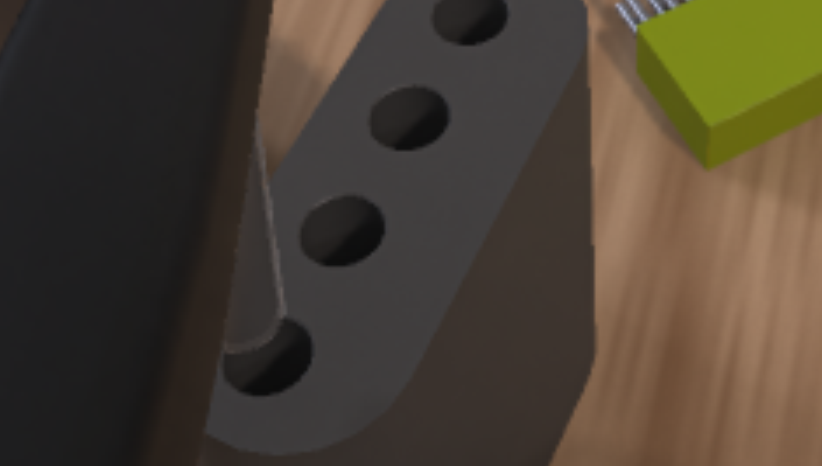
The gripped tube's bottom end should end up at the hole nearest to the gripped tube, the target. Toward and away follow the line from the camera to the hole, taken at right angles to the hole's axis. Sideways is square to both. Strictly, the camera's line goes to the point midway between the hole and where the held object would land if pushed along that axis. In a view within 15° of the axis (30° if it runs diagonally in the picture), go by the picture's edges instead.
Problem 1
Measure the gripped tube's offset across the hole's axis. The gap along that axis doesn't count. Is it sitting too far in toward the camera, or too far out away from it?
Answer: Too far in toward the camera

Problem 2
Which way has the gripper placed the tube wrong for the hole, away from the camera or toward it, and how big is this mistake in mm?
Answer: Toward the camera, 0.6 mm.

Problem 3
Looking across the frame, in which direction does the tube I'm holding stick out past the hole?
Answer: To the left.
